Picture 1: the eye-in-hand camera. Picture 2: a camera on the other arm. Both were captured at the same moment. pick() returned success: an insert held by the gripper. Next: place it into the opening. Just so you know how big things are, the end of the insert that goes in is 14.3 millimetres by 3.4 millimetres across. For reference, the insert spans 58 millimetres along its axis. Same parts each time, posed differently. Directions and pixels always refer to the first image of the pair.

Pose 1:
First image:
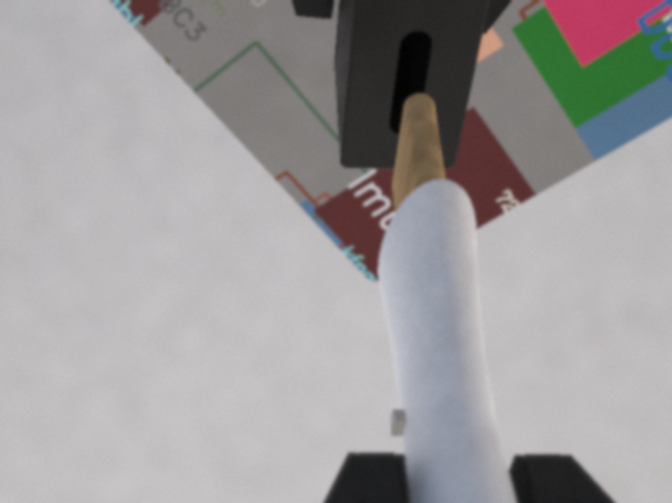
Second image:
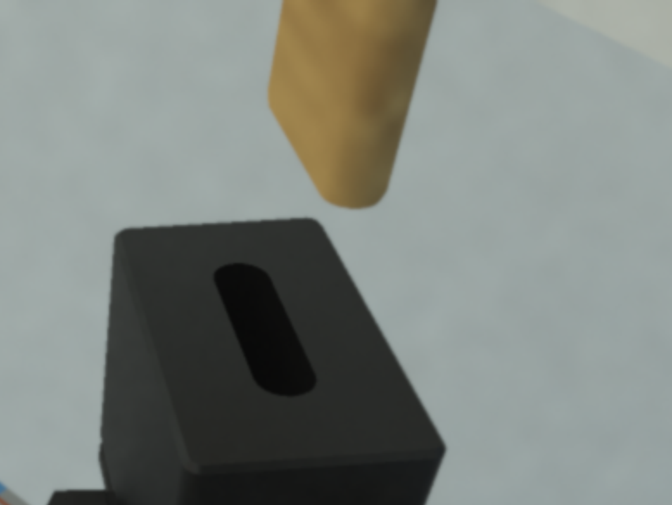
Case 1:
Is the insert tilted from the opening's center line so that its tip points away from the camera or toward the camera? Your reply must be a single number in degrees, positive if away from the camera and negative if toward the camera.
0.0

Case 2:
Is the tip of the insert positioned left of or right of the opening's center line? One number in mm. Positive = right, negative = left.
-0.6

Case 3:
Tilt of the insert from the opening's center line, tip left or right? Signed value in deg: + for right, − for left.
0.0

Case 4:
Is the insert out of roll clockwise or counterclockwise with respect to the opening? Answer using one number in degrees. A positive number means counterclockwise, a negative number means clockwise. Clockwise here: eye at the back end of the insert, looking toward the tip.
0.0
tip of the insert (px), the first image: [412, 143]
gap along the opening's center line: 13.0 mm

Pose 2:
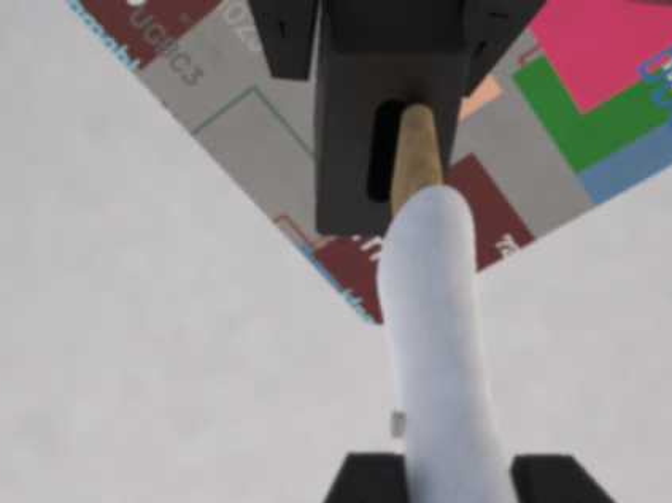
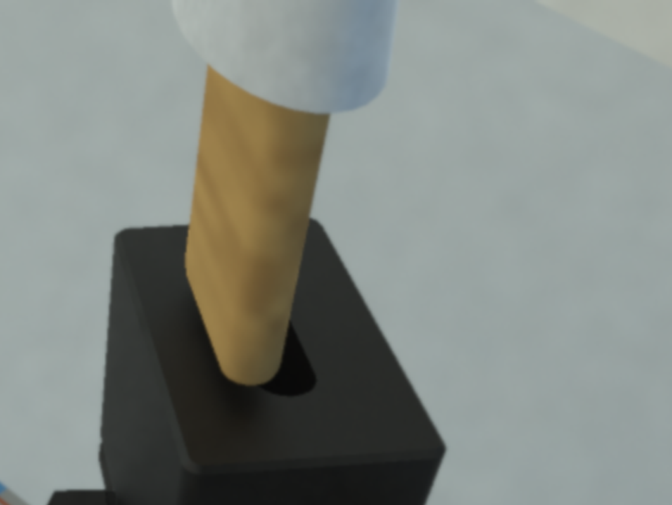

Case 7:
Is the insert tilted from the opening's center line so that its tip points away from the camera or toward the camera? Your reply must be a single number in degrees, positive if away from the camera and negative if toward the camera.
0.0

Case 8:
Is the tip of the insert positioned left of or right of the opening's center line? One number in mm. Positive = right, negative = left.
2.8

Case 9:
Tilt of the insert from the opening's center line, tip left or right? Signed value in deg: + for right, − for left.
-0.7

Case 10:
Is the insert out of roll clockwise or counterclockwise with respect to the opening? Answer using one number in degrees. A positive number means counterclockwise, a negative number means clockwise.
0.0
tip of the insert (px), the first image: [410, 155]
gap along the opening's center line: 1.3 mm

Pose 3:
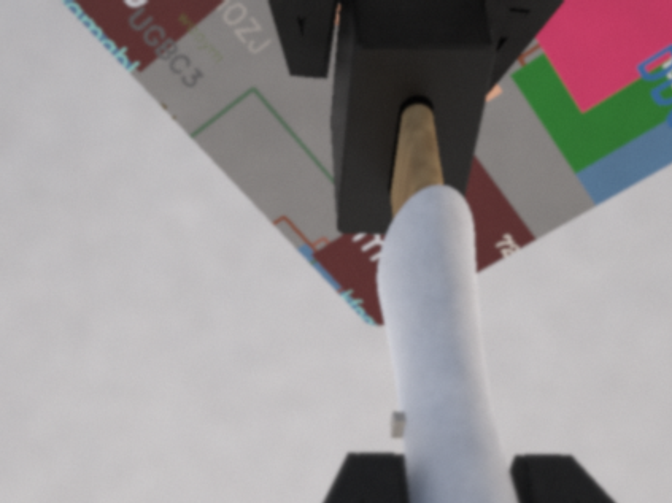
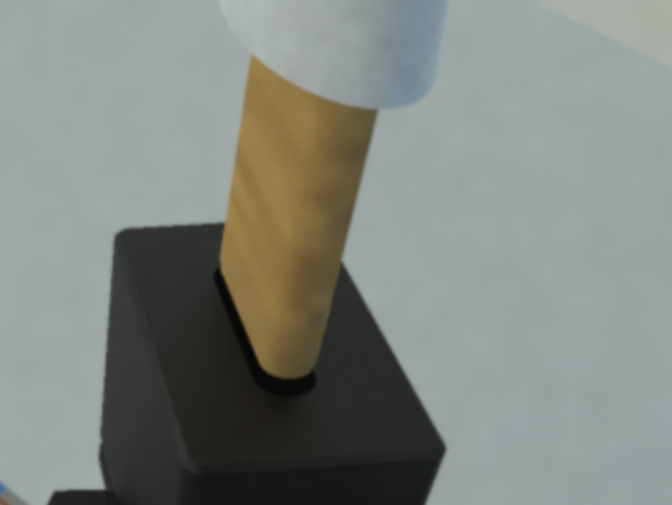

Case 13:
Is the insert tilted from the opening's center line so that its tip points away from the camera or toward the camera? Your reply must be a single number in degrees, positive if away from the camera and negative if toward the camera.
0.0

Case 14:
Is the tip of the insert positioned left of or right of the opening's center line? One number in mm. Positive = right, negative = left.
0.0

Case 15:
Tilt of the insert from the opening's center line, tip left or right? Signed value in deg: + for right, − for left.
0.0

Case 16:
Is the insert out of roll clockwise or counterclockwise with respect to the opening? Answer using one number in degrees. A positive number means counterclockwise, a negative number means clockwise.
0.0
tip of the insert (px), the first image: [410, 155]
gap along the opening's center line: 0.9 mm

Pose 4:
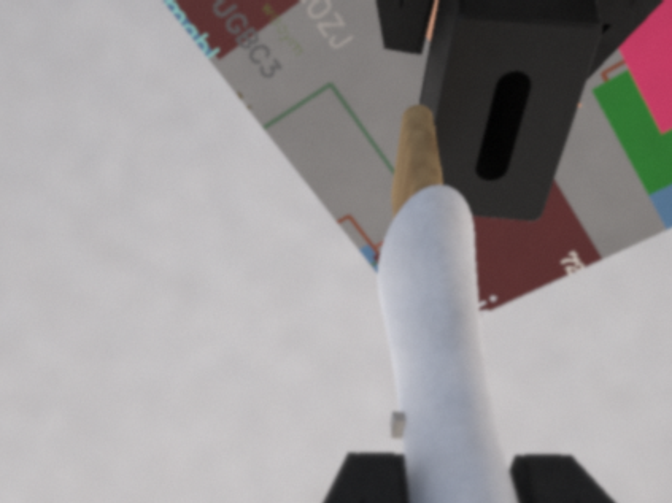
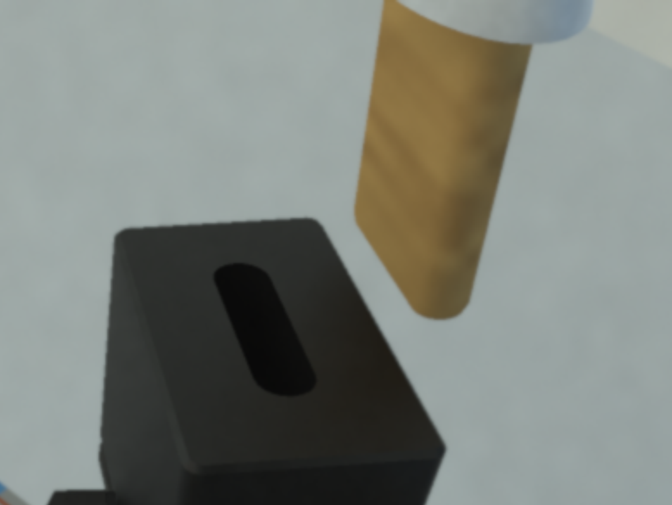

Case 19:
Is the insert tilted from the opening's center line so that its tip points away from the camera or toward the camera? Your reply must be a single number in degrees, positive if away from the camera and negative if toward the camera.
-1.4

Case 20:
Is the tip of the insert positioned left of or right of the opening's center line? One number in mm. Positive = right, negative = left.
-10.7

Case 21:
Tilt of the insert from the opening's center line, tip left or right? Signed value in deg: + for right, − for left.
-5.2

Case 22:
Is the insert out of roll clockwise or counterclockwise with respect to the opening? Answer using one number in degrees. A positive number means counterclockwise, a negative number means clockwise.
1.3
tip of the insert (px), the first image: [410, 155]
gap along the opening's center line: 2.3 mm

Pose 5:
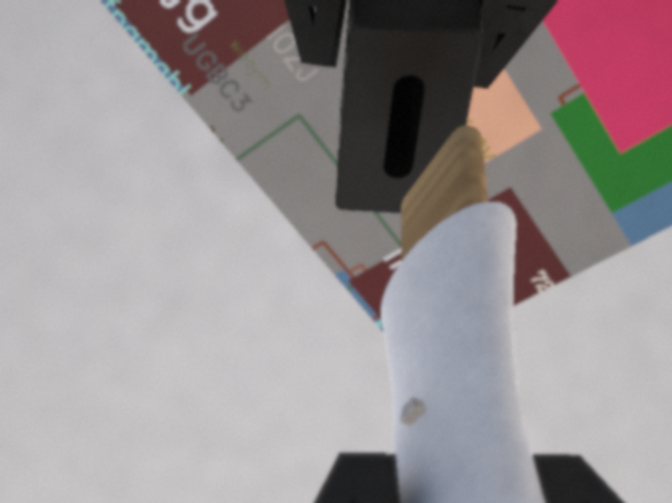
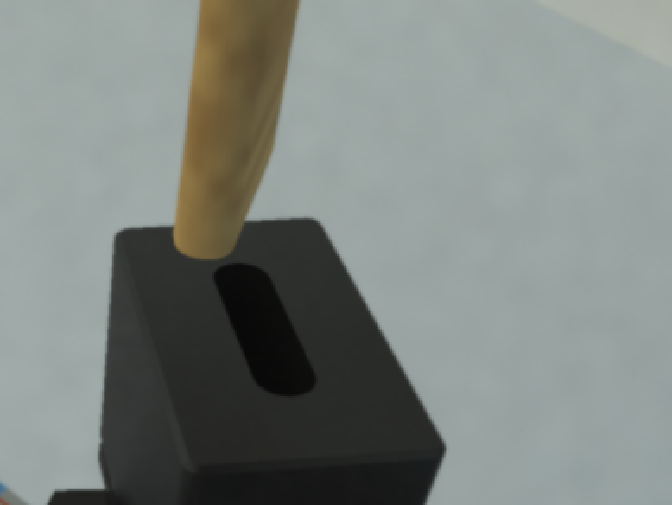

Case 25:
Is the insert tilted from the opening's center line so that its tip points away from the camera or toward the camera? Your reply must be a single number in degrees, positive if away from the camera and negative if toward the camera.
0.0

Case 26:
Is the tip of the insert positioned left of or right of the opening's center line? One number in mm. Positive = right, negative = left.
4.3

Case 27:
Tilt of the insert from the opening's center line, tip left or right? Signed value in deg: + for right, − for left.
0.0

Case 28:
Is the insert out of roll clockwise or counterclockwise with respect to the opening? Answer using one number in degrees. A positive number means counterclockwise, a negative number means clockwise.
-25.5
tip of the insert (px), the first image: [439, 170]
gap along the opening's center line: 10.0 mm
